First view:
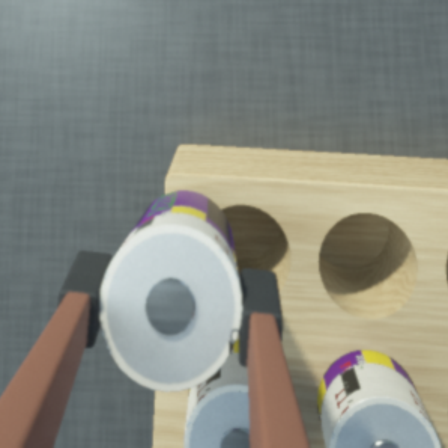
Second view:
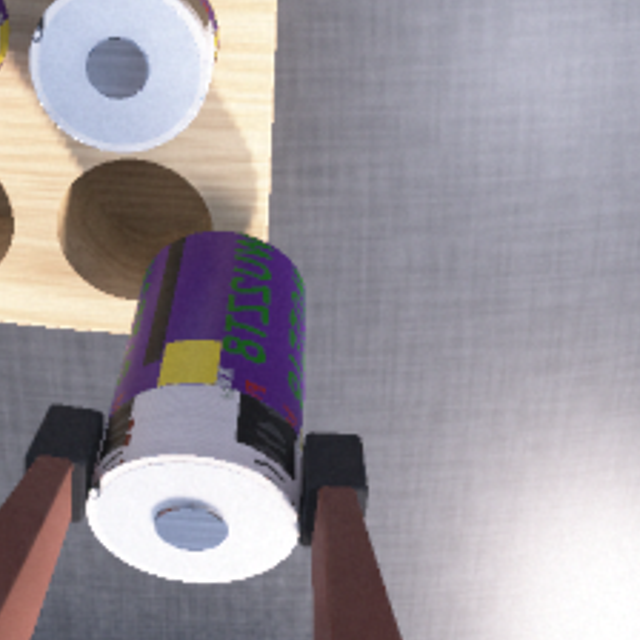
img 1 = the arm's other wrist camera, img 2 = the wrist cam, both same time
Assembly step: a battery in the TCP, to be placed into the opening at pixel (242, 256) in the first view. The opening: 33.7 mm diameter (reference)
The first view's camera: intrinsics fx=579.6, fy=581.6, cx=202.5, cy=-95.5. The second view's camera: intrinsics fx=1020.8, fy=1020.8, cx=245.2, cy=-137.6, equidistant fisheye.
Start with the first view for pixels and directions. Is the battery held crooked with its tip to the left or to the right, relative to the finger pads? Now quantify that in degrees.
0 degrees
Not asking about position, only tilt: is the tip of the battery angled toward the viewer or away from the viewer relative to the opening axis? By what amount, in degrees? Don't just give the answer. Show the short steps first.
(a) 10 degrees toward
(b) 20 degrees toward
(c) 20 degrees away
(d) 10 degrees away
Tip at (183,245)
50 mm back along its center line: (173,291)
If it were straight, that would be at (165,330)
The difference has a component of 38.4 px toward the viewer
At about 4.45 px/mm, that's 38.4 / 4.45 = 8.6 mm
Its rear end leans asin(8.6 / 50) = 10° that way, so its tip points away from the viewer
Final answer: d
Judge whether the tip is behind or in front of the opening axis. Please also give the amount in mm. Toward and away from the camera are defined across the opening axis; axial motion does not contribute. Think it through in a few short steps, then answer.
The first view: tip at (183,245), opening at (242,256)
The second view: tip at (223,295), opening at (134,231)
Let g be the gap along the axis, d the offset away from the first view's camera, and s the offset to the right in the first view
s ≈ -20.2 mm
In the first view it looks -3.0 mm out along the axis: 0.37 g + 0.92 d + 0.11 s = -3.0
In the second view it looks 7.1 mm out along the axis: 0.43 g - 0.88 d + 0.2 s = 7.1
Solving: g = 13.3 mm, d = -6.2 mm
Final answer: in front, 6.2 mm
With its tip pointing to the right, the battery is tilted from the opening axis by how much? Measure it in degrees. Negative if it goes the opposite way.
-1
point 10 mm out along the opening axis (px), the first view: (242,269)
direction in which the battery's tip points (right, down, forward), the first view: [0.02, 0.33, 0.95]
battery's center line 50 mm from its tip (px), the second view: (198,475)
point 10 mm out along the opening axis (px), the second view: (127,251)
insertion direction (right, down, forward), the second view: [0.03, -0.06, 1.00]
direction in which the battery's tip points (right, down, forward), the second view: [0.06, -0.23, 0.97]
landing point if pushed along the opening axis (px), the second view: (226,267)
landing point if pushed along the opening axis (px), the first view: (186,229)
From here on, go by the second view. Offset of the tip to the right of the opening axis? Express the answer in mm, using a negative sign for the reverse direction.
20.8
